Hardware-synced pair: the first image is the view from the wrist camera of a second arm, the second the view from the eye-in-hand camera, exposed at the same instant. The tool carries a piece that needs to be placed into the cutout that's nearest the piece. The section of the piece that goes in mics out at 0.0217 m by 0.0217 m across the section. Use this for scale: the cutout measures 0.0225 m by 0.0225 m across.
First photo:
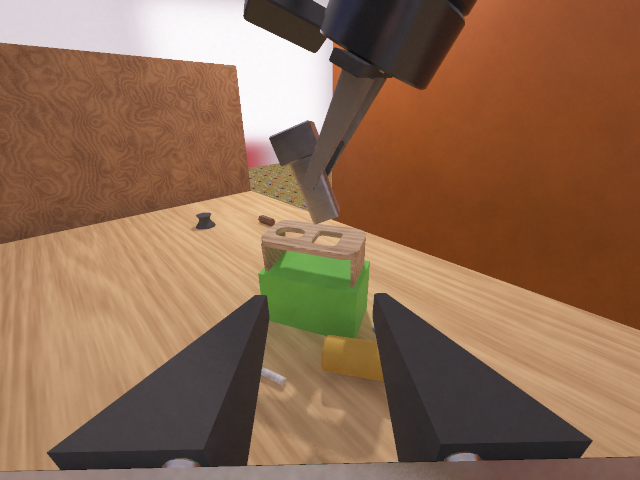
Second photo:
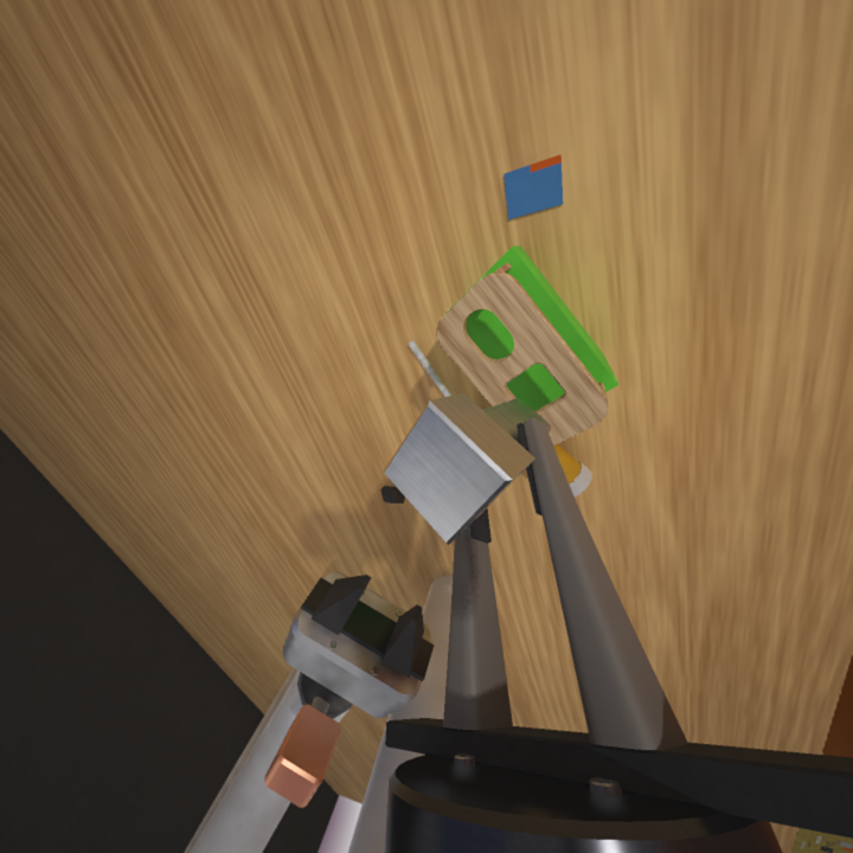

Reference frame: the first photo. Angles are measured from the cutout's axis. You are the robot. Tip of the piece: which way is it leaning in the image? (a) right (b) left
a

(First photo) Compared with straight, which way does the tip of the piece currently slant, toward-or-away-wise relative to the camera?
Toward the camera

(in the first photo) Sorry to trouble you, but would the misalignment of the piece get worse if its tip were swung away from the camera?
No

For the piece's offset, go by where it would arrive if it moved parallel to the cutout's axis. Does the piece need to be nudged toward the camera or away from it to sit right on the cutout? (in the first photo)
Away from it

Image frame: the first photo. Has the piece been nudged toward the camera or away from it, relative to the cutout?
Toward it

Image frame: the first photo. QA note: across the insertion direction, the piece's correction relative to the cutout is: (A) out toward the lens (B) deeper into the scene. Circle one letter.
B
